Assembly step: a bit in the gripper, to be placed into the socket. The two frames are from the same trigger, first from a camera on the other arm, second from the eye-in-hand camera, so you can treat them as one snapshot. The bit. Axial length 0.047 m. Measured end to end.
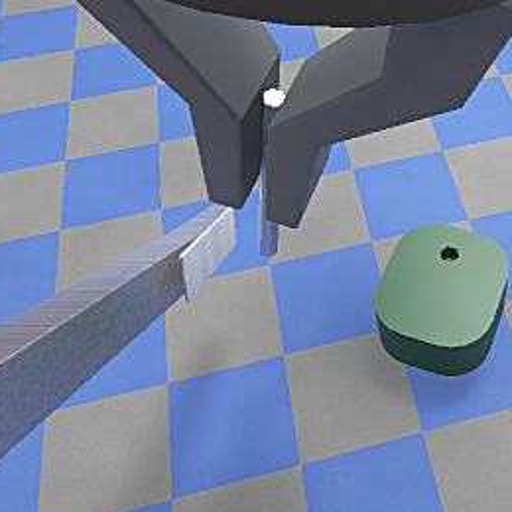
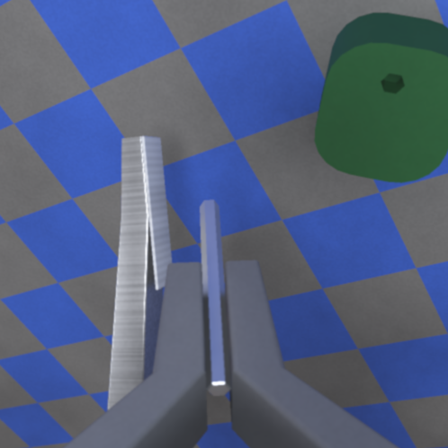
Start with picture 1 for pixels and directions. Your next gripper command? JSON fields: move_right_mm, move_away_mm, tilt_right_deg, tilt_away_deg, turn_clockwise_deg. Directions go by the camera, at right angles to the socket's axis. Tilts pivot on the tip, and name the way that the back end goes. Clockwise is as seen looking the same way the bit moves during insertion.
{"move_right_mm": 41.0, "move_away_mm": 5.3, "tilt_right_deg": -13, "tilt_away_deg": 7, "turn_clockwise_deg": 6}
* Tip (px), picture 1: (267, 250)
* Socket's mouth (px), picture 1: (449, 254)
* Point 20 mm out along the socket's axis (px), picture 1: (449, 203)
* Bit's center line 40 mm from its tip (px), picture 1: (273, 127)
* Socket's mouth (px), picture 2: (392, 83)
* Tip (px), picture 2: (209, 205)
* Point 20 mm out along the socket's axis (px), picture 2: (391, 134)
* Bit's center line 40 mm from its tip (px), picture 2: (216, 354)
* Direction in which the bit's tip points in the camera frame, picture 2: [-0.02, -0.65, 0.76]
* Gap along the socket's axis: 21 mm
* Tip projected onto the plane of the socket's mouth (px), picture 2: (228, 152)
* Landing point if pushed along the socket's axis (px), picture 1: (286, 301)

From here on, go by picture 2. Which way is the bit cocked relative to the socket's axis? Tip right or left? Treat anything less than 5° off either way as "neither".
Left

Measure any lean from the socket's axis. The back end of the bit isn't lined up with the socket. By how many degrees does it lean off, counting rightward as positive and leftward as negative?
+15°

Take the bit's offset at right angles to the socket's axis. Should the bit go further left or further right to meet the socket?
right

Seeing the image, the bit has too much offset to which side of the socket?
The left
